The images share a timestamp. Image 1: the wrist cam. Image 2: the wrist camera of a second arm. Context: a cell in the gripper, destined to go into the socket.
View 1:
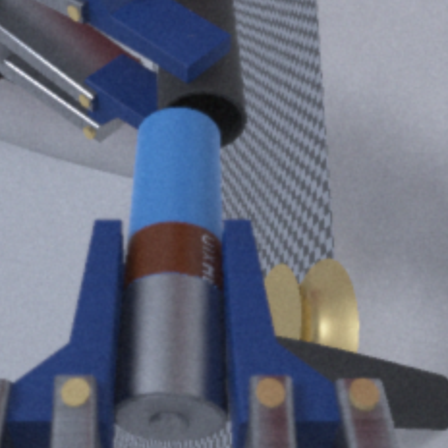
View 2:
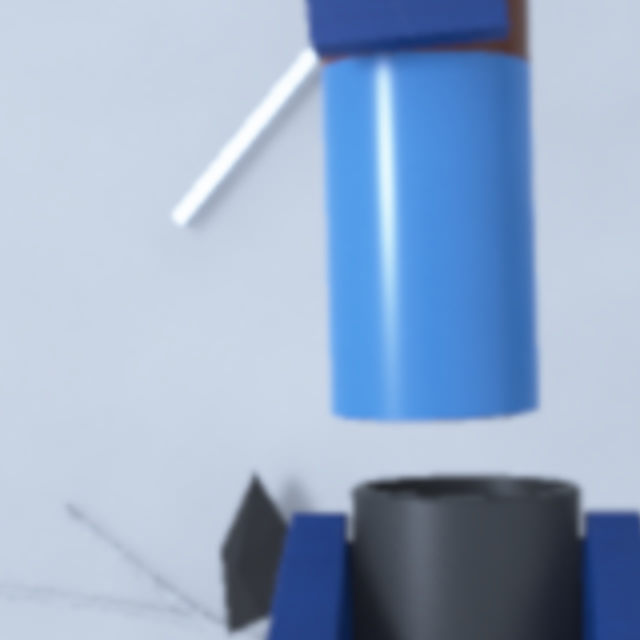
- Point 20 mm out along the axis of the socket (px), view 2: [464, 293]
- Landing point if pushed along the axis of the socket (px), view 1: [178, 114]
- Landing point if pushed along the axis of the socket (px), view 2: [436, 491]
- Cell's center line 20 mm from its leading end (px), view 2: [430, 213]
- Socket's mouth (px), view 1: [201, 122]
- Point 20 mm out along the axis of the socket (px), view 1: [204, 181]
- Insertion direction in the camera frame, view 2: [0.01, 1.00, -0.03]
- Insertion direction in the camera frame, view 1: [0.00, -0.69, 0.73]
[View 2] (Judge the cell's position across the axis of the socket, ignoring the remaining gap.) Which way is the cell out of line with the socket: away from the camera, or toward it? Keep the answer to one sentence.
It is out of line toward the camera.
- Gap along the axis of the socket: 8 mm
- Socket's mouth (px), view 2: [466, 484]
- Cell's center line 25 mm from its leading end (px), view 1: [175, 215]
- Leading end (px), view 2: [435, 413]
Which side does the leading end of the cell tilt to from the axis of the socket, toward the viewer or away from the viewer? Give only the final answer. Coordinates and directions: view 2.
Away
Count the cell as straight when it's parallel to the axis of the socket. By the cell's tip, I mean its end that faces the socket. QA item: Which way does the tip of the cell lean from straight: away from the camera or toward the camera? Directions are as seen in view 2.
The tip leans 1.9° away from the camera.
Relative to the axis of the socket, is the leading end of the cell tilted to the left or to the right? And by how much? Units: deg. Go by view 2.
1.2° right
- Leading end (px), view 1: [178, 136]
